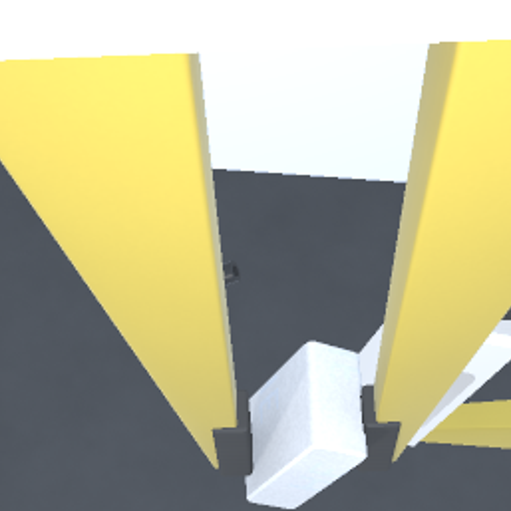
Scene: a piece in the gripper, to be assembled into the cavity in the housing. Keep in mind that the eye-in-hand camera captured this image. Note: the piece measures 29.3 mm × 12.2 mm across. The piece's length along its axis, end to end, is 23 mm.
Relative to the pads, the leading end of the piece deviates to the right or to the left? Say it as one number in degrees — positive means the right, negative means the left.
0
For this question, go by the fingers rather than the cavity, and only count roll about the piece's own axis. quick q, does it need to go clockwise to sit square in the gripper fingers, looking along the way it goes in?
no
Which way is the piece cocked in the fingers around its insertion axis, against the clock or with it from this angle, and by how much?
With the clock, 29°
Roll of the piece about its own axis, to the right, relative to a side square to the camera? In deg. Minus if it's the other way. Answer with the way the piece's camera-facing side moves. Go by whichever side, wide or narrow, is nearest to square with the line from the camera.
31
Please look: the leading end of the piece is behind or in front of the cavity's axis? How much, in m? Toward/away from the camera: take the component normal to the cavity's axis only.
0.052 m in front
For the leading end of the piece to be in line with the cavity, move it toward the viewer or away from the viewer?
Away
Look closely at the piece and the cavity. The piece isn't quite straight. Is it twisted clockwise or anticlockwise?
clockwise
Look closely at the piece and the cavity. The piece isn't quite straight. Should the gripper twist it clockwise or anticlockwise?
anticlockwise
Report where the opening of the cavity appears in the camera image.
(421, 401)
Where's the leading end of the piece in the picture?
(298, 379)
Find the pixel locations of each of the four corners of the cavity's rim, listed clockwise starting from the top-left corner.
(424, 365), (480, 375), (418, 432), (367, 424)
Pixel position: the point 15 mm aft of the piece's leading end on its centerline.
(302, 444)
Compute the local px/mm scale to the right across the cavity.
3.8
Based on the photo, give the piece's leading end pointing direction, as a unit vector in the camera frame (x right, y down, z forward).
[-0.03, -0.91, 0.41]
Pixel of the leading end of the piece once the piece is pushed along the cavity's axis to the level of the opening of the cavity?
(294, 299)
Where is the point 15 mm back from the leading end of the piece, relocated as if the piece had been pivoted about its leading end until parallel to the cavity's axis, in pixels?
(302, 444)
